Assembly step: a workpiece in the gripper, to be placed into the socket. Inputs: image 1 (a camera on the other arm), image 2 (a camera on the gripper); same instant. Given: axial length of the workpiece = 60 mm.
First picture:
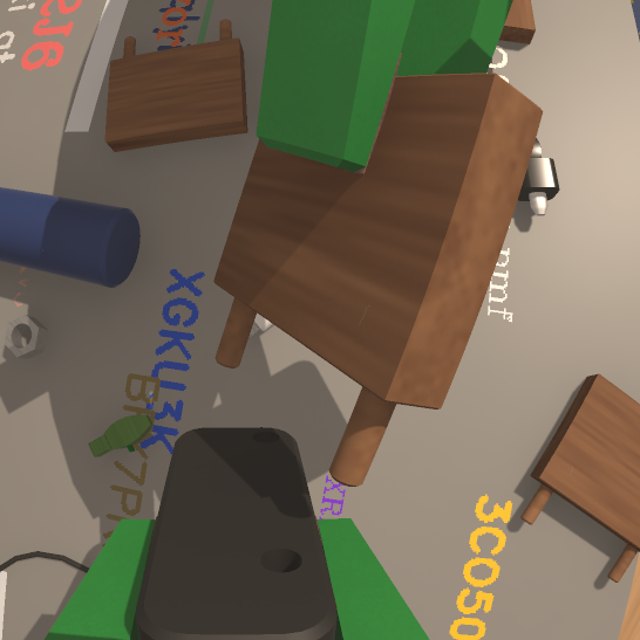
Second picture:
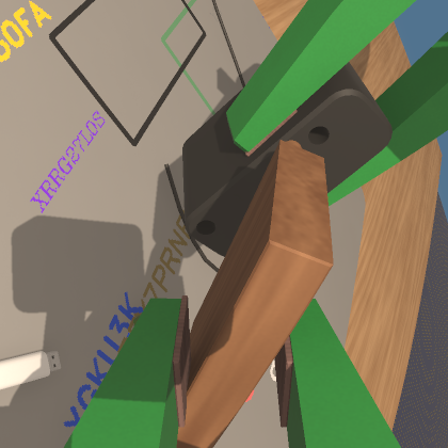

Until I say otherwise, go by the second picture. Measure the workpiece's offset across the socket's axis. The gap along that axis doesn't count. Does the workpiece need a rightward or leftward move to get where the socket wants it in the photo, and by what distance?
Rightward, 2.9 mm
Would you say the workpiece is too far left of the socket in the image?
Yes
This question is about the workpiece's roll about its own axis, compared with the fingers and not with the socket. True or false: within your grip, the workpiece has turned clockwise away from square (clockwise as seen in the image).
True
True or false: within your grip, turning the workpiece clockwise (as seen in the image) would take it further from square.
True
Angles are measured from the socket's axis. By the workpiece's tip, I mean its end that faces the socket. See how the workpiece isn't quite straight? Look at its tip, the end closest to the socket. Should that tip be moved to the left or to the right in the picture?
Left
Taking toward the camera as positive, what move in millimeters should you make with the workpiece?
1.4 mm
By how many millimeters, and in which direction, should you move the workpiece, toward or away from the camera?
1.4 mm toward the camera
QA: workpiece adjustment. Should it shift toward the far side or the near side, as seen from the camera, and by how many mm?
Near side, 1.4 mm
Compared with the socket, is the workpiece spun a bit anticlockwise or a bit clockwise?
anticlockwise
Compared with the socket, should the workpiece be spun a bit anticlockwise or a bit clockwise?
clockwise
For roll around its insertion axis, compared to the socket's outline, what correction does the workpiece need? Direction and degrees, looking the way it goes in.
Clockwise 24.2°
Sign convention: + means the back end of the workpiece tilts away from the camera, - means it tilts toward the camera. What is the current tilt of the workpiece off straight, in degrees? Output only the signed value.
-14.9
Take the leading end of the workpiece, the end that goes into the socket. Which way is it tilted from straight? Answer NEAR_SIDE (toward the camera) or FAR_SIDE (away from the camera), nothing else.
FAR_SIDE
